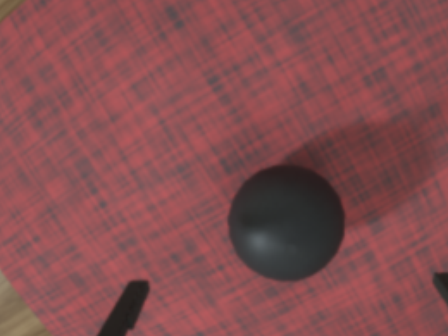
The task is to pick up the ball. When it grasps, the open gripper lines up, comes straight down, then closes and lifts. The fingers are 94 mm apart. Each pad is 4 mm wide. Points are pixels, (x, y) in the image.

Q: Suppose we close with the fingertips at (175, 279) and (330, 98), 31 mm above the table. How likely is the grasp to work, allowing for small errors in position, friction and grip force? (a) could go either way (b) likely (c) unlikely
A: c
